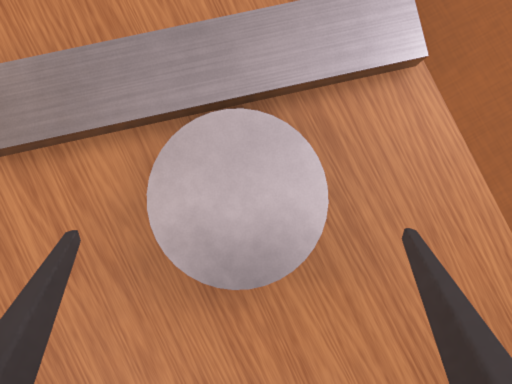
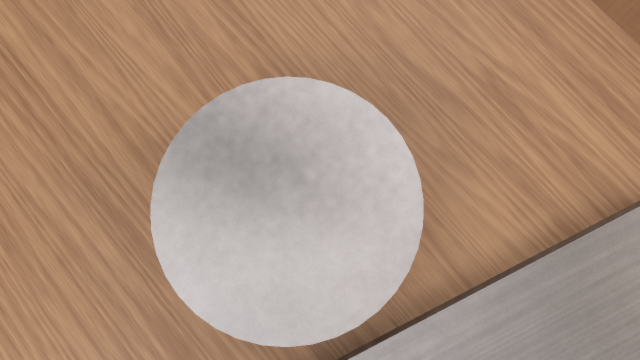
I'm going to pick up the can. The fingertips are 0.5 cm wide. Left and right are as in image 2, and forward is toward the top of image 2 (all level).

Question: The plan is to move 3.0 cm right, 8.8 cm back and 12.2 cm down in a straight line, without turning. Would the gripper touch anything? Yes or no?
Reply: Yes
